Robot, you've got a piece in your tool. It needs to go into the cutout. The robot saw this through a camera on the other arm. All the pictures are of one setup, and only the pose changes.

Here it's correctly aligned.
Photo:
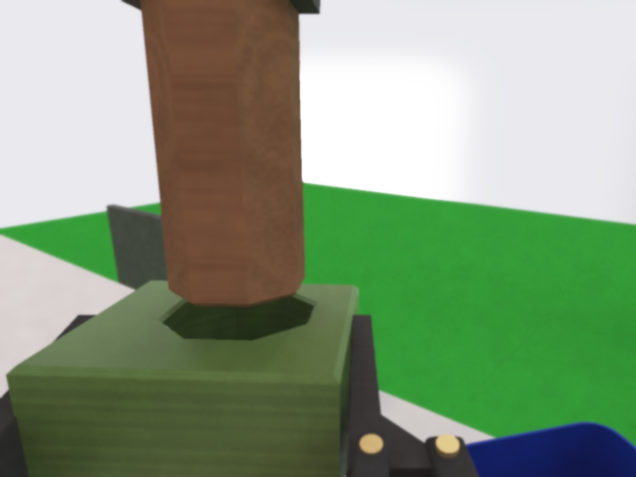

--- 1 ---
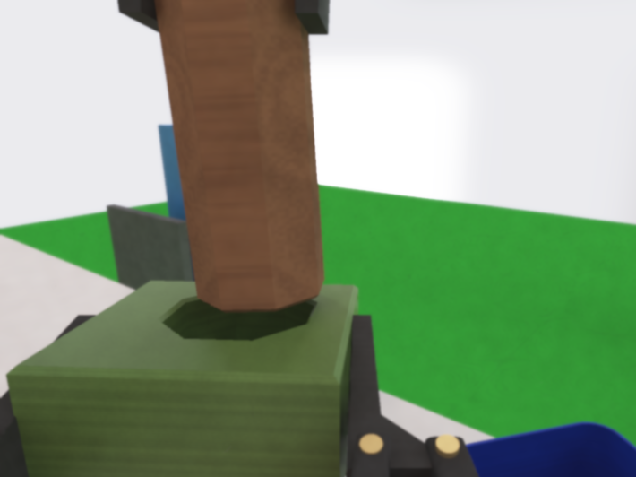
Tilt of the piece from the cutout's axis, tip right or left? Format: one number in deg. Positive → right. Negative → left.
3
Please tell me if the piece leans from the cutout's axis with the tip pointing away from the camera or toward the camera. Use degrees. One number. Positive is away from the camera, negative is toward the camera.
1
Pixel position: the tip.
x=264, y=291
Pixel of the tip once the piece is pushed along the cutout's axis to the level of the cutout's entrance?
x=264, y=303
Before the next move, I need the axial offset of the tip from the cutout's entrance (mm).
3.5

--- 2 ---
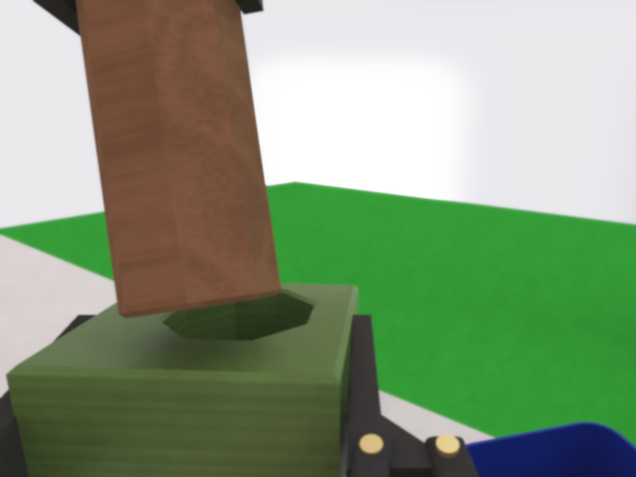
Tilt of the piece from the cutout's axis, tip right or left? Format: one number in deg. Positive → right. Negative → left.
4
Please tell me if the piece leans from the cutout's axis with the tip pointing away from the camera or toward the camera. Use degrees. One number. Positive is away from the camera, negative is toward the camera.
-18
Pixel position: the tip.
x=202, y=306
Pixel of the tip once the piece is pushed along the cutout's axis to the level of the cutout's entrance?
x=205, y=342
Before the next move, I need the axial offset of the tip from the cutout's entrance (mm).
9.1

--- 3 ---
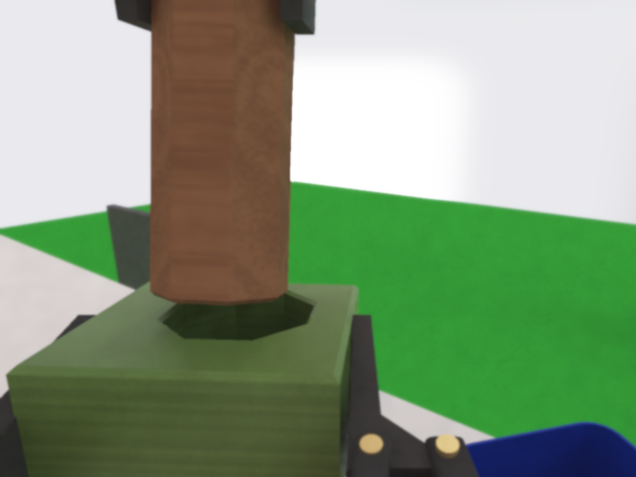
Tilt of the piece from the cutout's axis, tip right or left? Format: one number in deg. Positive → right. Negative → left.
-5
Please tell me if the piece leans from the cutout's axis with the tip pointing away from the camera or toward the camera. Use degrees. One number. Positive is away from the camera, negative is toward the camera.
-9
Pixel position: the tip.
x=221, y=295
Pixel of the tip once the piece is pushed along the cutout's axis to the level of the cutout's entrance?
x=223, y=310
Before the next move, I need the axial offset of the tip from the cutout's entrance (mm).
4.5

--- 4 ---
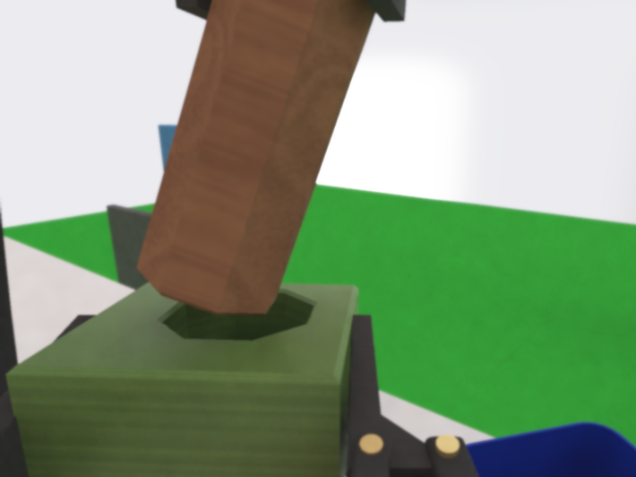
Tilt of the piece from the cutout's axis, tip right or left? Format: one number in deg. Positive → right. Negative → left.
-20
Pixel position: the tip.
x=209, y=287
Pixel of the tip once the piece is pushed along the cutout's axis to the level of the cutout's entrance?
x=211, y=316
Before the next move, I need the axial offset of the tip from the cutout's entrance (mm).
8.2

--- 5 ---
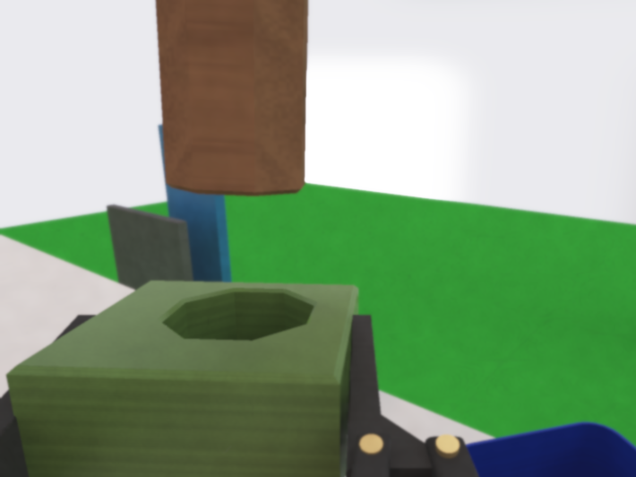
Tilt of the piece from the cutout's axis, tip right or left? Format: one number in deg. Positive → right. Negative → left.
-2
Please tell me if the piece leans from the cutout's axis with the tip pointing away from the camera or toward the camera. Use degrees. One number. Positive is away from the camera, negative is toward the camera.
1
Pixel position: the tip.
x=239, y=187
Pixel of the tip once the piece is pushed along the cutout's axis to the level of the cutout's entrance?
x=246, y=307
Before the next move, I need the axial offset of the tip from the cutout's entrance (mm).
34.2

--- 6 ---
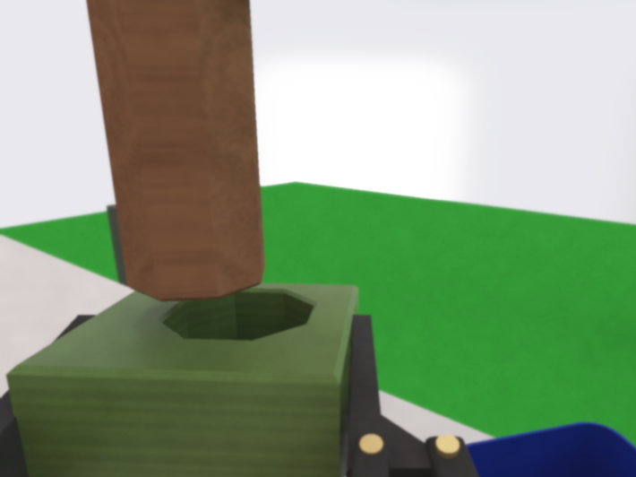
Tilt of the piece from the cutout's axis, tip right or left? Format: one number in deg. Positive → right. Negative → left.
1
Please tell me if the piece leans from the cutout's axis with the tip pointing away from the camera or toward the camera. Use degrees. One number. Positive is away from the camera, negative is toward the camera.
2
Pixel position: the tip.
x=201, y=279
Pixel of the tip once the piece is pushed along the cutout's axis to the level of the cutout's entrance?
x=203, y=309
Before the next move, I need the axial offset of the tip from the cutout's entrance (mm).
8.9
